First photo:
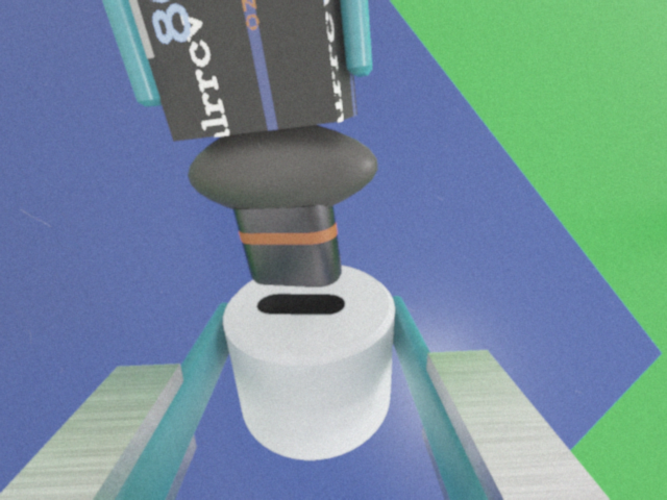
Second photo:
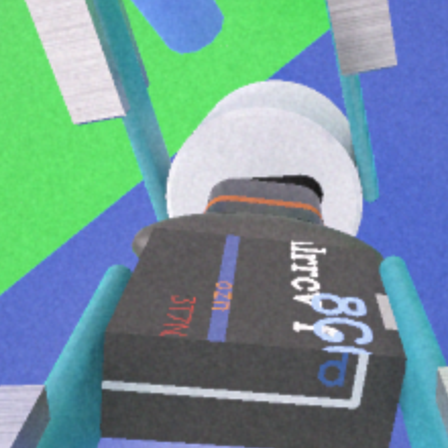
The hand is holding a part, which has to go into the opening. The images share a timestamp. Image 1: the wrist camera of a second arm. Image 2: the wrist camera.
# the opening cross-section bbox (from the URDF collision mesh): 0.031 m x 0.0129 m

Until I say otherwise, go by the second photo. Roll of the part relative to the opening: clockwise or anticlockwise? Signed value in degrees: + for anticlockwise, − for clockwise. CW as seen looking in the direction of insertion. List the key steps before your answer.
Across its tip, its midline runs from (212, 196) to (316, 207)
Matched to the opening, that would run from (213, 207) to (317, 197)
So it's rolled about 13° clockwise
Answer: -13
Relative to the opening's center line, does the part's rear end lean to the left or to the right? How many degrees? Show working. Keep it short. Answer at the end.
Tip at (265, 202)
50 mm back along its center line: (259, 291)
If it were straight, that would be at (236, 293)
The difference has a component of 21.6 px to the right
At about 4.95 px/mm, that's 21.6 / 4.95 = 4.4 mm
Its rear end leans asin(4.4 / 50) = 5° that way, so its tip points to the left
Answer: right, 5°
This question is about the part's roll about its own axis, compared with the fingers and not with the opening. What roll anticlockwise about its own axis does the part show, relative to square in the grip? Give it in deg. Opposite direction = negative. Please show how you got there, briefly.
Across its tip, its midline runs from (212, 196) to (316, 207)
Square in the fingers, that would run from (212, 203) to (317, 200)
So it's rolled about 8° clockwise
Answer: -8
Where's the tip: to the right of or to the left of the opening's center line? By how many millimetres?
left, 1.2 mm
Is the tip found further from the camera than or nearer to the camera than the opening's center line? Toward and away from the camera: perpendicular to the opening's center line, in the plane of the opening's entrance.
nearer
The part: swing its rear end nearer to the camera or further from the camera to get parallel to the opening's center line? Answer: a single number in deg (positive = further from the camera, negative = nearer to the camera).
2
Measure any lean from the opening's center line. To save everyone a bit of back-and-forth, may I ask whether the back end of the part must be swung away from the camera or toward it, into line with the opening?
Away
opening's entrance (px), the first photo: (301, 303)
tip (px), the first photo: (296, 276)
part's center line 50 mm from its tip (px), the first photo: (262, 108)
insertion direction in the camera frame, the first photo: [0.03, 0.91, 0.42]
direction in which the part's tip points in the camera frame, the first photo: [0.13, 0.90, 0.41]
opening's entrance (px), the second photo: (271, 196)
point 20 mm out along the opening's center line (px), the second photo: (263, 223)
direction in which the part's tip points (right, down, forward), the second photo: [-0.07, -0.30, 0.95]
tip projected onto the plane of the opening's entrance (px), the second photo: (270, 186)
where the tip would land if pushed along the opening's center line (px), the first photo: (299, 309)
